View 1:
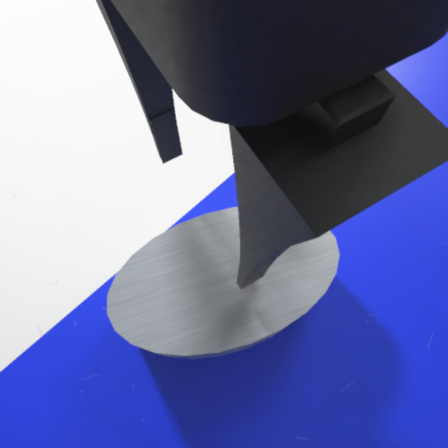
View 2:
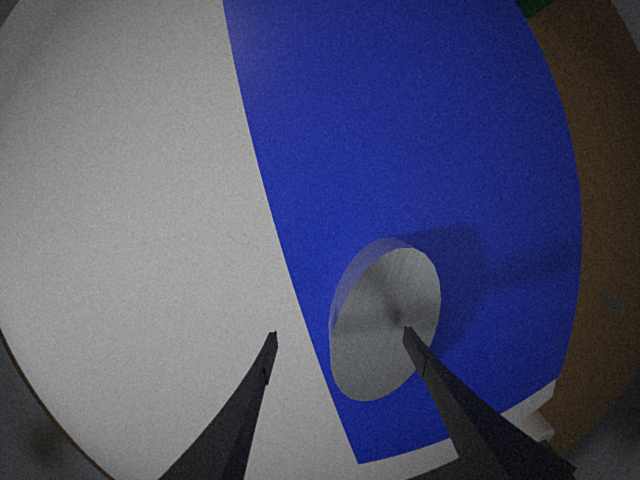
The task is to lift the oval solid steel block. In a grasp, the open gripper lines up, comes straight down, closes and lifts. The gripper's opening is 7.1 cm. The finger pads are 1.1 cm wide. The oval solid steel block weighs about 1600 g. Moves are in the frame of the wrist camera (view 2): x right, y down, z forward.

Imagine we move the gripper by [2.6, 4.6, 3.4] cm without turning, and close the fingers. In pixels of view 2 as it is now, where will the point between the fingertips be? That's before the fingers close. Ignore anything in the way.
[371, 375]

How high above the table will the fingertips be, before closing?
1.8 cm

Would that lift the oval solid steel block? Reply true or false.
false

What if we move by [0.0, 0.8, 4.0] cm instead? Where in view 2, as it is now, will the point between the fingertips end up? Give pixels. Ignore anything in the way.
[336, 328]

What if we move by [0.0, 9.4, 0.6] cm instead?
[336, 447]

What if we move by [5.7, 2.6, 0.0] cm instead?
[431, 369]
